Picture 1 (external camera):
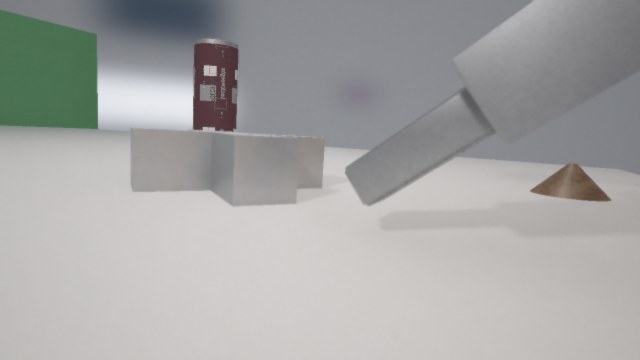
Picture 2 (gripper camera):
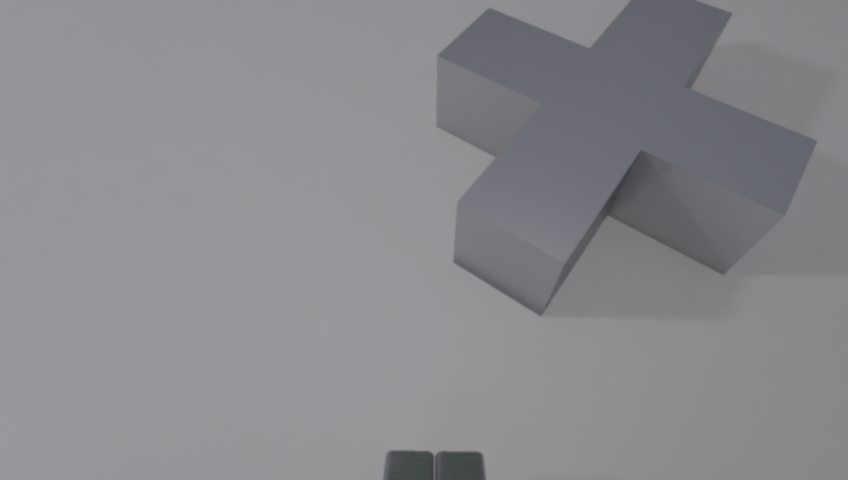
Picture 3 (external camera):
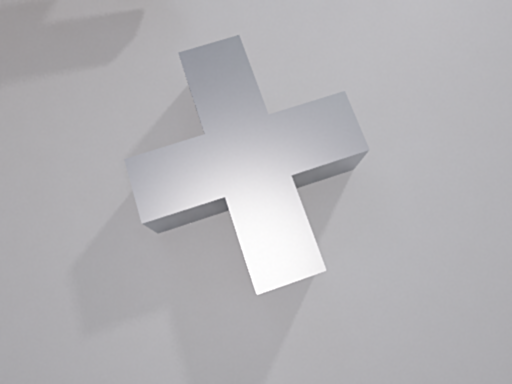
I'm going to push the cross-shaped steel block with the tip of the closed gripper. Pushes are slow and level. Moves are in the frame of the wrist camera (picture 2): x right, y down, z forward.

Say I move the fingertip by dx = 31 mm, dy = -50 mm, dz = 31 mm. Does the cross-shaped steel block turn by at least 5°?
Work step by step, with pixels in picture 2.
The push goes from (434, 472) to (546, 233).
In picture 2, it goes mostly up.
The center of mass is at (598, 132).
The push's line passes through the center of mass.
Pushing up, through the center of mass, slides it with almost no turn.
Answer: No.

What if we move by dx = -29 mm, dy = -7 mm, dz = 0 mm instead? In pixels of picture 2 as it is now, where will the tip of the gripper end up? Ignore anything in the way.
(292, 437)
